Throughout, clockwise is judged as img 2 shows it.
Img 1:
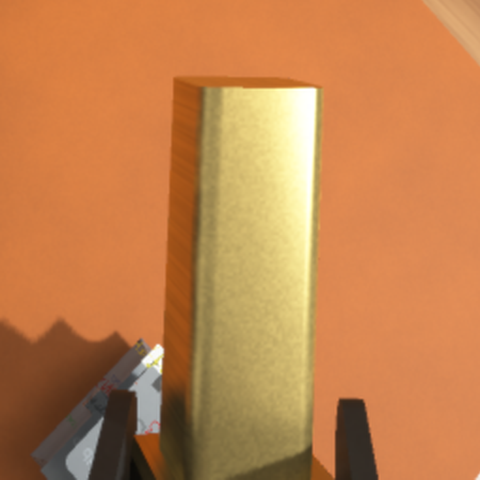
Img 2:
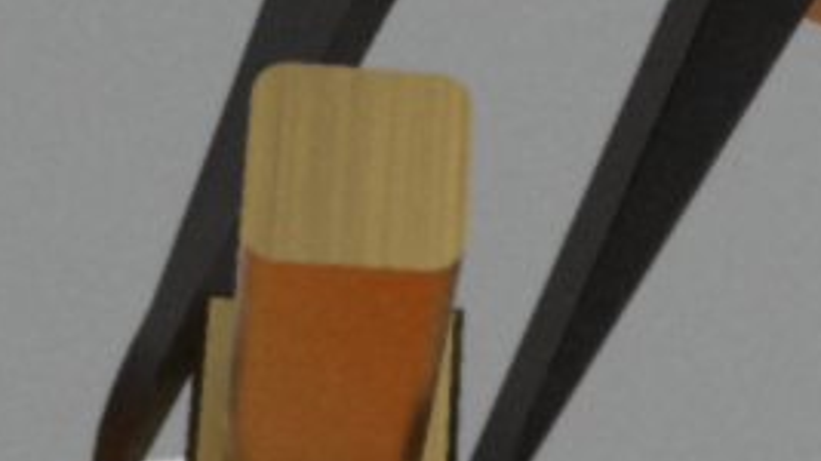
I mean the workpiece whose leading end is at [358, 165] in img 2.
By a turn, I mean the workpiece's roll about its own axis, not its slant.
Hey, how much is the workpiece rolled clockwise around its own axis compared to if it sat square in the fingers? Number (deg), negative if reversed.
-18
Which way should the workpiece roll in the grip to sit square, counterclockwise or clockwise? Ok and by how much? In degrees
18° clockwise
